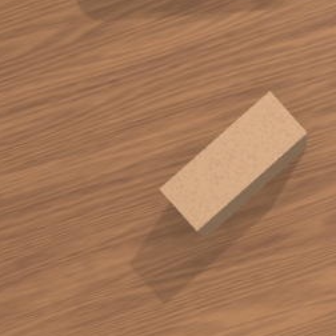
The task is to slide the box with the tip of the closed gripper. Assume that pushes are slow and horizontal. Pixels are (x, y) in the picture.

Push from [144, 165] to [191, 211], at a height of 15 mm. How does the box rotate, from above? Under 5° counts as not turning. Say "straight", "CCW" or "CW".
CCW
